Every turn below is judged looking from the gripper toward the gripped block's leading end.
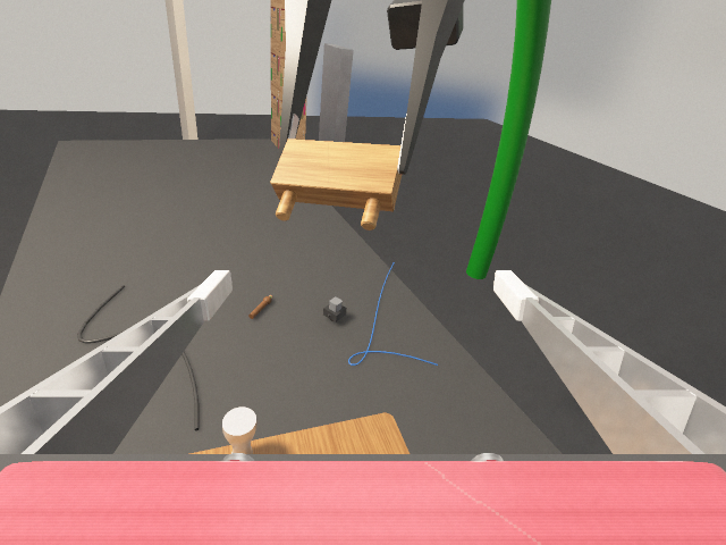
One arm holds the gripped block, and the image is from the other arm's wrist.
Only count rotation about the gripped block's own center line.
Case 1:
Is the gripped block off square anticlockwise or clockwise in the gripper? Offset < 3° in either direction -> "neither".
anticlockwise
